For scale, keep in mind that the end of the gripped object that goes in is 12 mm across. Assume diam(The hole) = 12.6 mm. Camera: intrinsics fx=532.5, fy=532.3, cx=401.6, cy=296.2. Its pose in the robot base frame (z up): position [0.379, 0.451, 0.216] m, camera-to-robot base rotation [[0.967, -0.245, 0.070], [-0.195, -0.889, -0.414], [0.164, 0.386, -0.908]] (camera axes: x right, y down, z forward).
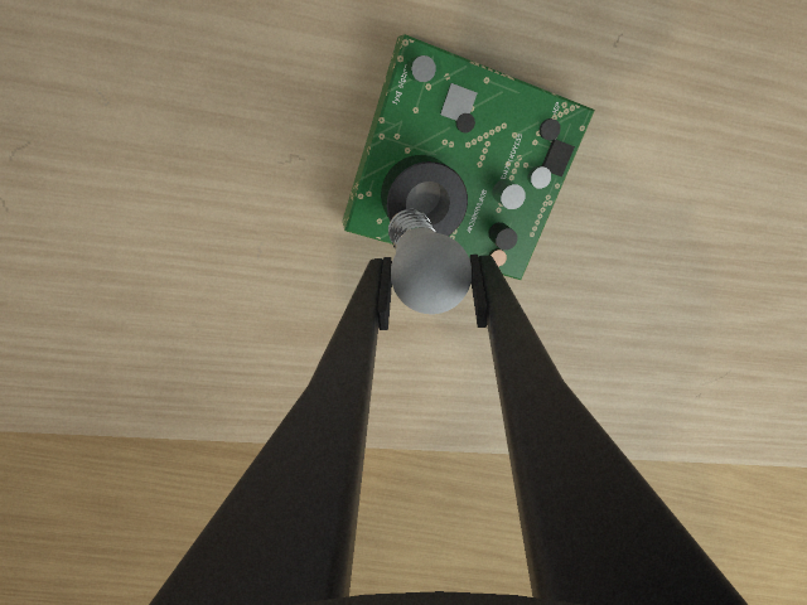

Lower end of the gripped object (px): (408, 227)
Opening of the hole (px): (428, 204)
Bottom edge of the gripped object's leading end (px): (407, 246)
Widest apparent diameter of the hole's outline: 46 px
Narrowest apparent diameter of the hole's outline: 43 px
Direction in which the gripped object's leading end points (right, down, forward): [-0.21, -0.55, 0.81]
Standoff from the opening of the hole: 4.0 mm
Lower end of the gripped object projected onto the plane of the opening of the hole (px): (406, 223)
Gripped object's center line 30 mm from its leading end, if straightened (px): (432, 263)
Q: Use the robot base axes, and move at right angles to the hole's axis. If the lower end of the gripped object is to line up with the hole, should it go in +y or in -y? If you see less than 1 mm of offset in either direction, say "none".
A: +y
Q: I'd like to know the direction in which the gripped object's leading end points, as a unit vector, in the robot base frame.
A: [-0.01, 0.20, -0.98]
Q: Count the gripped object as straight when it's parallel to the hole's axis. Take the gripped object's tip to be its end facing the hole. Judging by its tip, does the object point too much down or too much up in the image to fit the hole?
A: up
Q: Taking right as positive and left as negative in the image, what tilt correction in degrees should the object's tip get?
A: 3°
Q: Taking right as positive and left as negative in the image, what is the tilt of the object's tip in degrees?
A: -3°
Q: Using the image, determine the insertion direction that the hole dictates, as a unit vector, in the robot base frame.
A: [0.00, 0.00, -1.00]
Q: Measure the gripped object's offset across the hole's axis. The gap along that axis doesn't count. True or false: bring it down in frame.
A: False
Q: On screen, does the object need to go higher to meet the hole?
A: Yes
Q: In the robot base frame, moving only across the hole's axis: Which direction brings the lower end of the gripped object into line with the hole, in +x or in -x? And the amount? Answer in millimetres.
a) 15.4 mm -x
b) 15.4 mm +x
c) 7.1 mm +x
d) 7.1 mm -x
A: c
